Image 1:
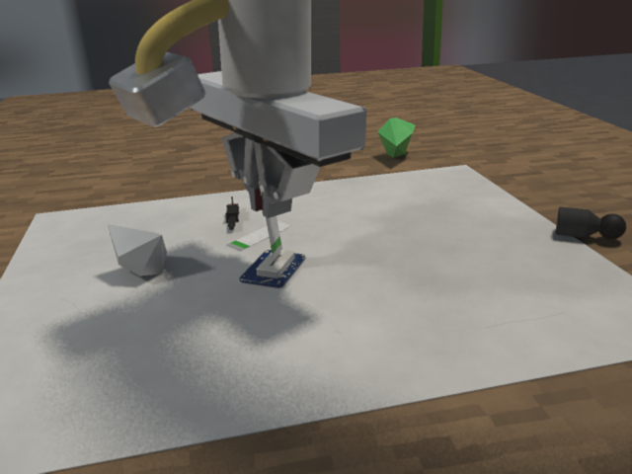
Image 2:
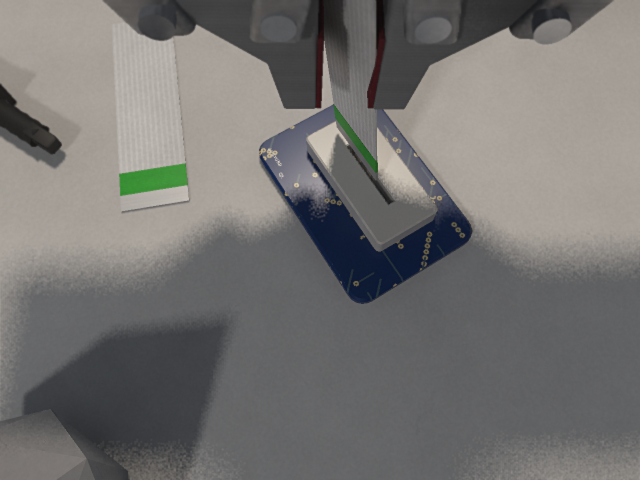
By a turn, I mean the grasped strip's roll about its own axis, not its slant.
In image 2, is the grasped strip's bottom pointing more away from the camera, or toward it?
away

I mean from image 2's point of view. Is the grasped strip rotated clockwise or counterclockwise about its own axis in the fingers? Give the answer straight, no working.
counterclockwise

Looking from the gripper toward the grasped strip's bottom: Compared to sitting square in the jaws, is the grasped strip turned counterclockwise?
yes
